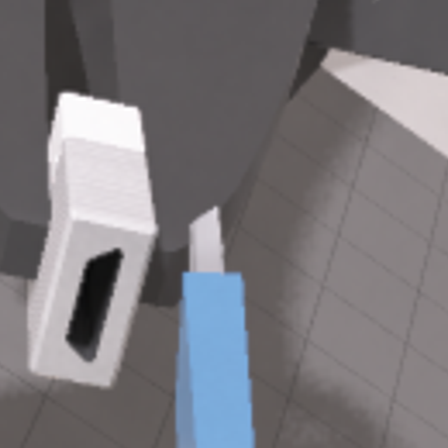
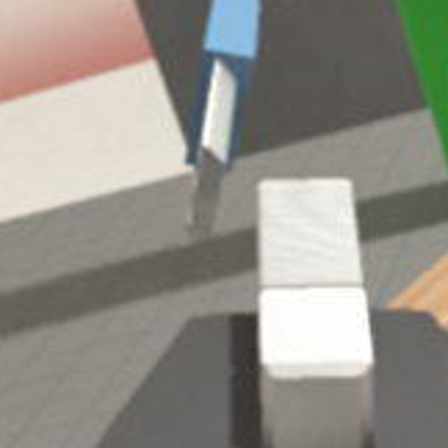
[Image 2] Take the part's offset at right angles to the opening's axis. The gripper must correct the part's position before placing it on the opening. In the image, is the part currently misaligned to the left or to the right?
To the left
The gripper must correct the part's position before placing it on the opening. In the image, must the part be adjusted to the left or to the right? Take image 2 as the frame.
To the right
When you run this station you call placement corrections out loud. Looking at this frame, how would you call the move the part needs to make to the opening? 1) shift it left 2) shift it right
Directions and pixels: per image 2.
2
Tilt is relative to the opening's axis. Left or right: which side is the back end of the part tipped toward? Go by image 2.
Right
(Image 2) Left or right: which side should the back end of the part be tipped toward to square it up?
Left
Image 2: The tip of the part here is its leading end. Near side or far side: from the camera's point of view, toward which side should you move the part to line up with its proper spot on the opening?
Far side
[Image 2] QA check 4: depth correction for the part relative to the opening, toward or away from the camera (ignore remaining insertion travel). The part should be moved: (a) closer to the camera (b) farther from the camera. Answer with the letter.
b
